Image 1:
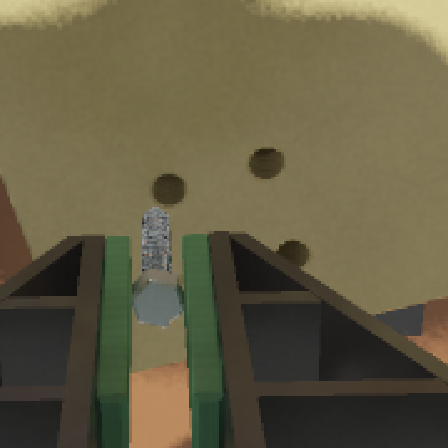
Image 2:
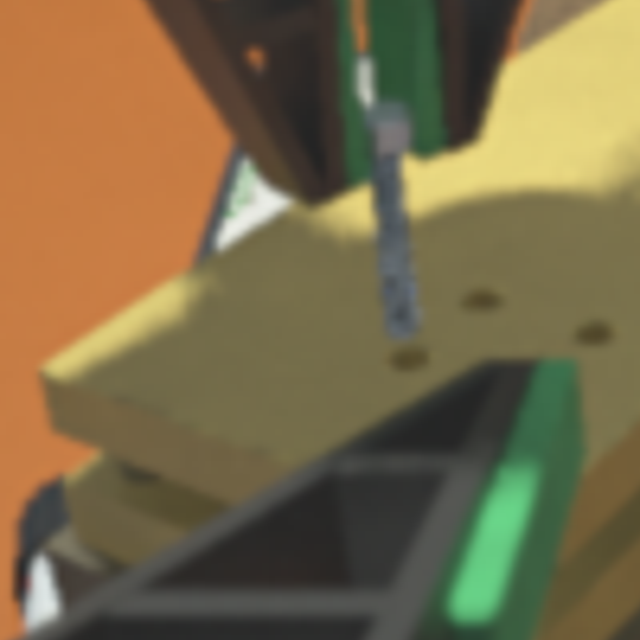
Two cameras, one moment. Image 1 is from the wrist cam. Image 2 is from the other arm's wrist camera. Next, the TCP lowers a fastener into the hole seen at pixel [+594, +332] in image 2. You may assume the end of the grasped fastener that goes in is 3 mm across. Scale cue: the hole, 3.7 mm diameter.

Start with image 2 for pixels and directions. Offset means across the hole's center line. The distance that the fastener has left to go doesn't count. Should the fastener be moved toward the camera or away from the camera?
away from the camera
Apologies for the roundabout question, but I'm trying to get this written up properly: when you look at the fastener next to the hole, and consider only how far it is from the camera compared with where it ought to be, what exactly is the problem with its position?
It's too close to the camera
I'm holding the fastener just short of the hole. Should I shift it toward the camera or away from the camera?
I should shift it away from the camera.
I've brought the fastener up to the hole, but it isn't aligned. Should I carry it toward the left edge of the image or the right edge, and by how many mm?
The right edge, 16.2 mm
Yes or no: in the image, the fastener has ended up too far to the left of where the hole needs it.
Yes
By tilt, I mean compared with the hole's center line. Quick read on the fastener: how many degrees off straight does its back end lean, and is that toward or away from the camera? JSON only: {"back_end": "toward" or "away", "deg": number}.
{"back_end": "away", "deg": 2}
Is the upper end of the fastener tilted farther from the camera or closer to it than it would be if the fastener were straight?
farther
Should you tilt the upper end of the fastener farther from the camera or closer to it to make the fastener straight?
closer
